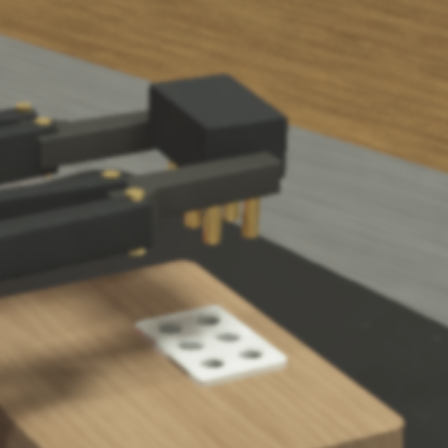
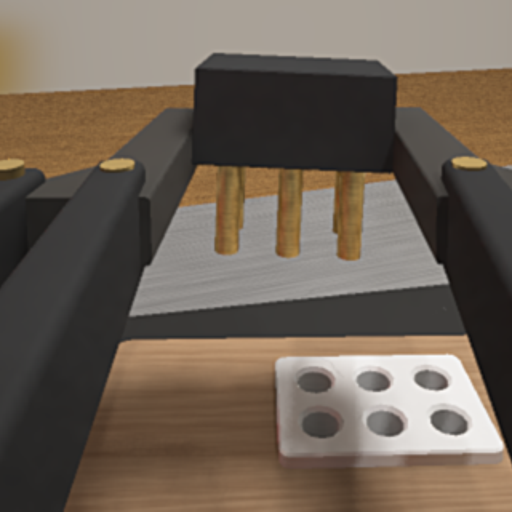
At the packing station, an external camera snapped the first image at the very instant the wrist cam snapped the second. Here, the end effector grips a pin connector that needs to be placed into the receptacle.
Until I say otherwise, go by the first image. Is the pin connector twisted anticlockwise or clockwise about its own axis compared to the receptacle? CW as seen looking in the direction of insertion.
Clockwise
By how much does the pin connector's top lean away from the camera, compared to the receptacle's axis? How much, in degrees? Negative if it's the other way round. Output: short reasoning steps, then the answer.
If it were straight, the pin connector would be seen about 67° from end-on
It's seen about 66° from end-on
Its top leans 67 - 66 = 1° nearer to the camera, so its lower end points further from the camera
Answer: -1
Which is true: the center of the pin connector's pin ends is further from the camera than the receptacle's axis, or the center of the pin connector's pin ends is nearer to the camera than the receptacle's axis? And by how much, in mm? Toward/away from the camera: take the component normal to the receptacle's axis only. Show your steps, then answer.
The first image: lower end at x=211, y=220, receptacle at x=209, y=340
The second image: lower end at x=287, y=240, receptacle at x=378, y=398
Let g be the gap along the axis, d the offset away from the first image's camera, and s the offset to the right in the first image
s ≈ 0.2 mm
In the first image it looks 33.6 mm out along the axis: 0.9 g + 0.44 d = 33.6
In the second image it looks -19.5 mm across the axis (right is positive): -0.95 d + 0.3 s = -19.5
Solving: g = 27.3 mm, d = 20.6 mm
Answer: Further, 20.6 mm
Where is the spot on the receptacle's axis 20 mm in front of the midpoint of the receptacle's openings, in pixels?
x=210, y=274
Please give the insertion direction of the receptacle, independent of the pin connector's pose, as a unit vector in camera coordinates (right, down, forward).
[0.00, 0.95, 0.31]
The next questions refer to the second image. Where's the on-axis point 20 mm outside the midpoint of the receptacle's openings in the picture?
x=381, y=299
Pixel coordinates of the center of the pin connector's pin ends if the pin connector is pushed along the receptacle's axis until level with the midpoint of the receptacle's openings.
x=285, y=366
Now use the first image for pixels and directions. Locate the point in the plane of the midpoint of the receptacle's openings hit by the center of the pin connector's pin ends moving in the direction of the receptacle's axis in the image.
x=210, y=308
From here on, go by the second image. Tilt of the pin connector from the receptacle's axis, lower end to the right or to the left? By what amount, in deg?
Left, 2 degrees
